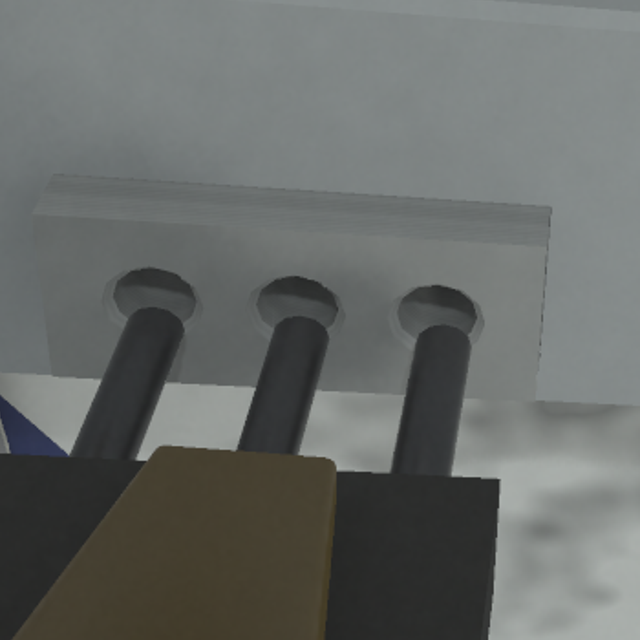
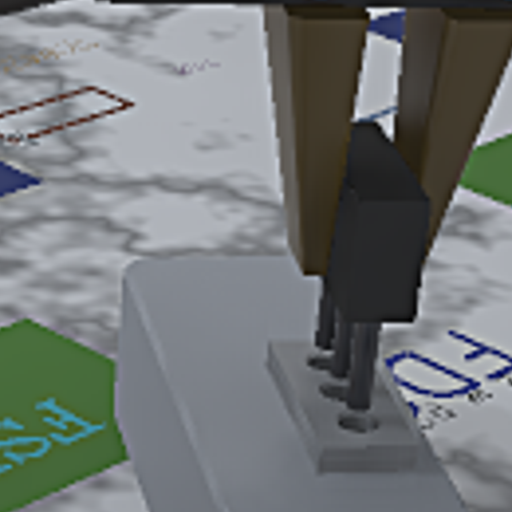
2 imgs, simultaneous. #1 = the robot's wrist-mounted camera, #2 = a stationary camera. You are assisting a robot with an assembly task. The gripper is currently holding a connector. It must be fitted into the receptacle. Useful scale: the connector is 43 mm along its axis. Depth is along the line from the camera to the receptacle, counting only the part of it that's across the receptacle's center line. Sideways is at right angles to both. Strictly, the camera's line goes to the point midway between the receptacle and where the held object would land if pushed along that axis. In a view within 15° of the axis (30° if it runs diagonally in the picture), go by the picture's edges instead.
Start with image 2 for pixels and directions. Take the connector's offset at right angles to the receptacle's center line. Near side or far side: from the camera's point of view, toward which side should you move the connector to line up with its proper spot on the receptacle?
Near side
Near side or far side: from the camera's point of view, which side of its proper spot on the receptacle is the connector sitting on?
Far side
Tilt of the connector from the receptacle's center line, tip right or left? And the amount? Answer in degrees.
0°
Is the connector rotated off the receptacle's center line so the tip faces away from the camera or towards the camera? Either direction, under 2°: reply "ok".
ok
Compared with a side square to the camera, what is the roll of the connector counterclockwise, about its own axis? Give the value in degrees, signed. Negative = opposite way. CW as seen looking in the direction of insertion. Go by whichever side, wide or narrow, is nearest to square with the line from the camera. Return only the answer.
17
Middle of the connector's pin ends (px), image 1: [300, 336]
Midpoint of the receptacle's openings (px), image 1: [295, 312]
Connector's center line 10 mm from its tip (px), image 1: [275, 424]
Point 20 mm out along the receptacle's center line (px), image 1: [242, 494]
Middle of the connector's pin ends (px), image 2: [342, 374]
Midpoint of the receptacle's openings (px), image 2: [341, 390]
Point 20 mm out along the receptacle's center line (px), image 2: [353, 293]
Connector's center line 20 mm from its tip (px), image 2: [354, 277]
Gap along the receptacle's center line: 2.9 mm
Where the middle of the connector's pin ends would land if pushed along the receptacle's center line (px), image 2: [340, 388]
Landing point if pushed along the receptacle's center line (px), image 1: [307, 313]
